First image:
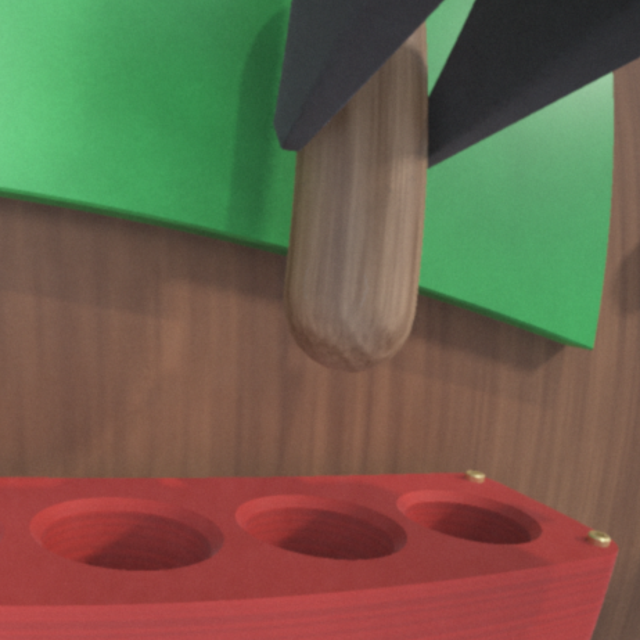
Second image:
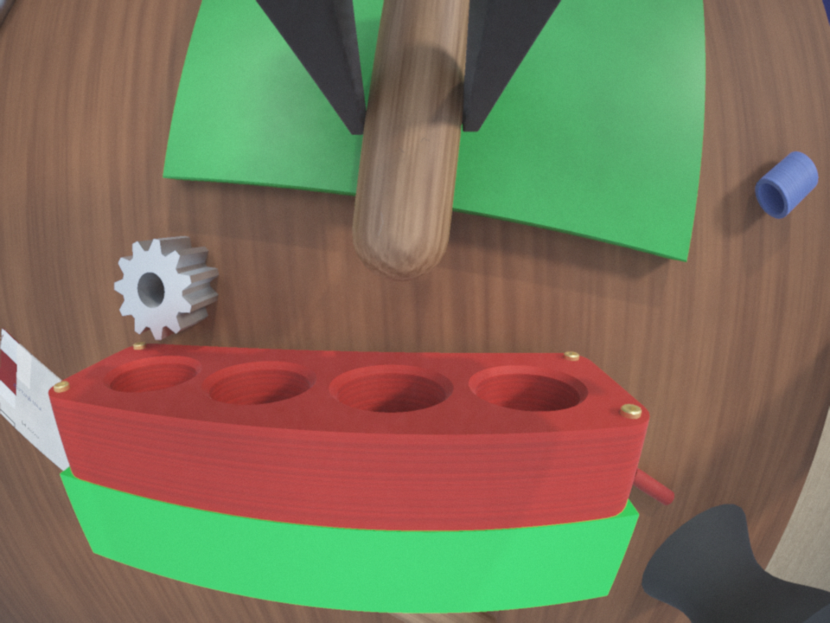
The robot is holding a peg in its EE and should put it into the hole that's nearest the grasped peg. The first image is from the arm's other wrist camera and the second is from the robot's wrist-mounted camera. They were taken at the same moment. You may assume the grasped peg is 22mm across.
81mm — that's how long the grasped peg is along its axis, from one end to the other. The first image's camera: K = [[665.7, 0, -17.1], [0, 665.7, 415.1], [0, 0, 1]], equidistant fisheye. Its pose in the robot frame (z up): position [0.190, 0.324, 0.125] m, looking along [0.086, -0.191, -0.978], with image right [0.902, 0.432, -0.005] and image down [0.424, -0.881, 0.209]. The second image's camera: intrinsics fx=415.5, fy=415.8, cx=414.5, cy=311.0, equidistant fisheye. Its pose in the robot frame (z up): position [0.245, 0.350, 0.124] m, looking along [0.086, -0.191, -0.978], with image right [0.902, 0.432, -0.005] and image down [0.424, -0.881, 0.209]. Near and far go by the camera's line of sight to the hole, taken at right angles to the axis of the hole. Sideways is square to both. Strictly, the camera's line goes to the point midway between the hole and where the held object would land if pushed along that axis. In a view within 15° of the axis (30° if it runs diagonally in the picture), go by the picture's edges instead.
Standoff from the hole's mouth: 24.9 mm
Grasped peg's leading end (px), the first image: (339, 370)
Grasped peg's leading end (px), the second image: (395, 280)
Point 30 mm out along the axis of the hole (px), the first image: (344, 339)
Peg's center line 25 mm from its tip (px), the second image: (407, 171)
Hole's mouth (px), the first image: (322, 523)
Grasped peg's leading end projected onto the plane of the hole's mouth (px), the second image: (395, 382)
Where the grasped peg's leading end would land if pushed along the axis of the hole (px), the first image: (320, 518)
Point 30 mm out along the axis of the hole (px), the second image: (391, 258)
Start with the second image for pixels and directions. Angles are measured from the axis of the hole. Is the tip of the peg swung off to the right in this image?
No.
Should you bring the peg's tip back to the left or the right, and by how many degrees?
The right, 6°
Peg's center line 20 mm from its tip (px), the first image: (355, 246)
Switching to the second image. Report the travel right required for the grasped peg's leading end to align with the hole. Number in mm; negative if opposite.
-1.0
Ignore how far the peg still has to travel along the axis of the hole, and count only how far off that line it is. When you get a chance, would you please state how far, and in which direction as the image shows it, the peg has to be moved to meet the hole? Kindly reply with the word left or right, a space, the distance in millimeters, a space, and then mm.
left 1.0 mm
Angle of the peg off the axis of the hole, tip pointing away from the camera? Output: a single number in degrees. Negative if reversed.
-1
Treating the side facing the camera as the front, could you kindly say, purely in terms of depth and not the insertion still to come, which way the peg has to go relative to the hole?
Toward the front
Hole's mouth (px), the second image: (391, 385)
